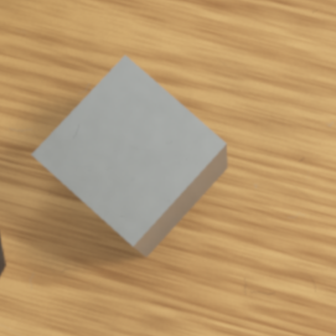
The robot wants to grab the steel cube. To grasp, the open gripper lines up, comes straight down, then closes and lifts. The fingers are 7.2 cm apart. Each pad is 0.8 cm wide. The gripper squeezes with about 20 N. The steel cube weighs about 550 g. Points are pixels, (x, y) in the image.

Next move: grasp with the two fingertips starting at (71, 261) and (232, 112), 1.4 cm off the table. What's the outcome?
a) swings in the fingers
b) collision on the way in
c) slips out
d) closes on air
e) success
e
